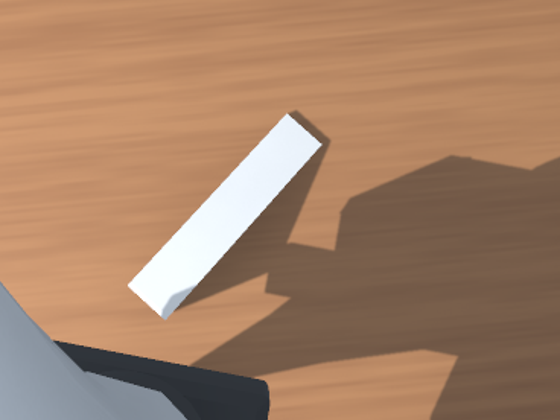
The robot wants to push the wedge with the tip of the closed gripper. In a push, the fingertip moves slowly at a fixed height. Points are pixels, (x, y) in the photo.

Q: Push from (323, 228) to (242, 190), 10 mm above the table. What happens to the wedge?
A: It slides, and turns counterclockwise by about 20° (seen from above).
